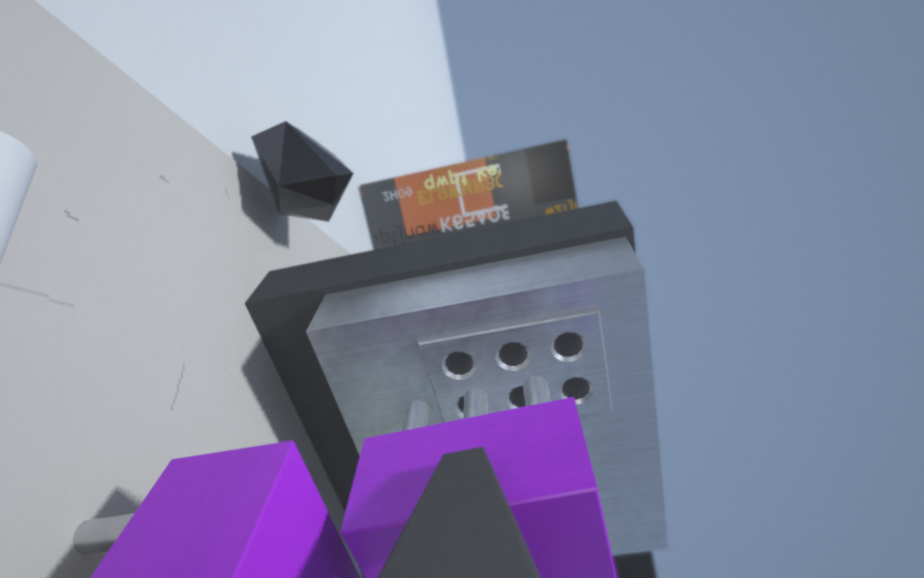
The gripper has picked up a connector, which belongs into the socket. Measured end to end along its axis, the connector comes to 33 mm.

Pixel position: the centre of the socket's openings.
(518, 378)
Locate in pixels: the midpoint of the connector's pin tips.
(483, 421)
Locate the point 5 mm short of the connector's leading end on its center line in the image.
(483, 438)
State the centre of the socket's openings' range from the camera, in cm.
12.3 cm
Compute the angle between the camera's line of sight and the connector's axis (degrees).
40
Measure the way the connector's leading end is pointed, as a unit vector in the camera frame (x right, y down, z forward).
[0.02, -0.45, 0.89]
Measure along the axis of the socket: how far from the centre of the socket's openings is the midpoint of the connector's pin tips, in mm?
12 mm
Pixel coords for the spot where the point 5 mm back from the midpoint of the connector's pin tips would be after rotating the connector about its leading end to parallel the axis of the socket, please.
(483, 438)
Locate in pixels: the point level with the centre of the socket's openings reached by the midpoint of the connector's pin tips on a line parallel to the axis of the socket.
(483, 382)
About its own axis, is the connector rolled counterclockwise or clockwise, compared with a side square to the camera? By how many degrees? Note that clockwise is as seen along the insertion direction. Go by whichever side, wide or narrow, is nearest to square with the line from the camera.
13 degrees counterclockwise
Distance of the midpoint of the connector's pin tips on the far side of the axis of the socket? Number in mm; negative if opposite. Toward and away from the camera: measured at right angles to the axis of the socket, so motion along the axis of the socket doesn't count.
1
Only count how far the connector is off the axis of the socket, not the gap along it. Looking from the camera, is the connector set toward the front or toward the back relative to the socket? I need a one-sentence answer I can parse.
It is set toward the back.
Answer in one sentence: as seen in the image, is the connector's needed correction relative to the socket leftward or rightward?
Its needed correction is rightward.
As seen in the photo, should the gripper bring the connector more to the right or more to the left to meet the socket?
It should bring it more to the right.
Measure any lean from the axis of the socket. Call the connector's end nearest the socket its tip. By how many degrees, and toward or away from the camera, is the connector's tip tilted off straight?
2 degrees, away from the camera.
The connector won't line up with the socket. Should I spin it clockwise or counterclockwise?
Spin it 2° clockwise.
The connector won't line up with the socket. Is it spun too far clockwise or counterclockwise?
It's spun 2° too far counterclockwise.
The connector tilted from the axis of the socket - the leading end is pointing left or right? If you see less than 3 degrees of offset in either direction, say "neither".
neither
